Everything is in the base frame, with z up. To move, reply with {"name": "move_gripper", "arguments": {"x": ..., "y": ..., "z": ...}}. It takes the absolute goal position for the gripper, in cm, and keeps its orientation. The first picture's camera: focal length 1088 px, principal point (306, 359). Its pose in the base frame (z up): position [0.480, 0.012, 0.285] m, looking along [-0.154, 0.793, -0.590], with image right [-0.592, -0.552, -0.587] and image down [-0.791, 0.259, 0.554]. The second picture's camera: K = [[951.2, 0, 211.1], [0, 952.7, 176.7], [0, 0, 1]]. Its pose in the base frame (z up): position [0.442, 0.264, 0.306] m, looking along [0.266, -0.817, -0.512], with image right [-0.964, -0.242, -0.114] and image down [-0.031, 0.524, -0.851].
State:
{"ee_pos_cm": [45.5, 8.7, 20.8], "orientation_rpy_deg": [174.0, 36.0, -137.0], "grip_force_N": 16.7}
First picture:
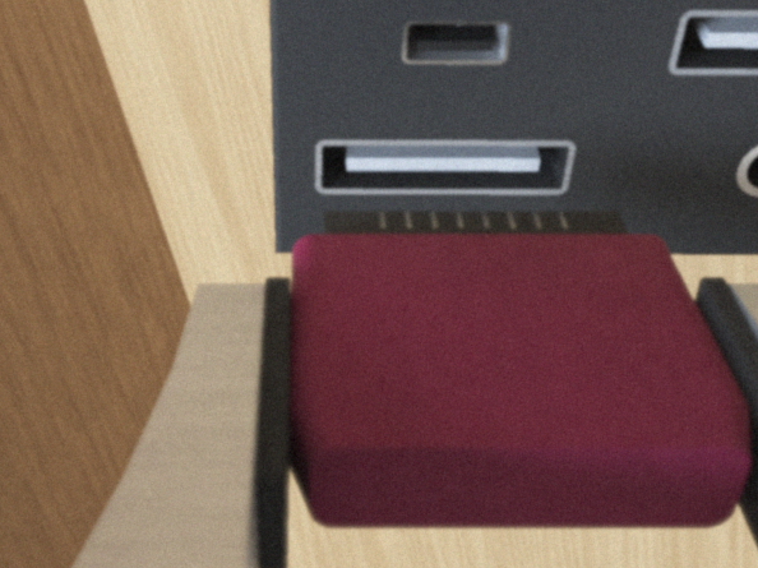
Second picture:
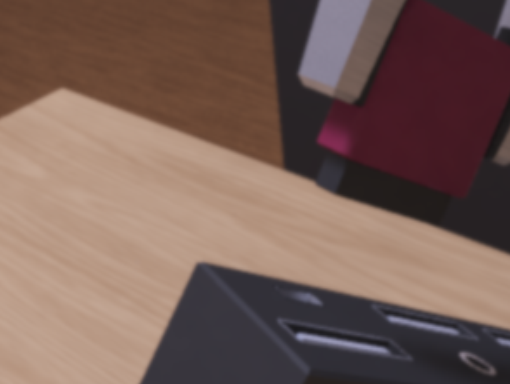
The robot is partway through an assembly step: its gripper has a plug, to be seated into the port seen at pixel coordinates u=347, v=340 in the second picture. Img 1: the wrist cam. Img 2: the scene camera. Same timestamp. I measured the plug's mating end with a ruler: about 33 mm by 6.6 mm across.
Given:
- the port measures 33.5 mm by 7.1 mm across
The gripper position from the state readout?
[45.5, 8.7, 20.8]
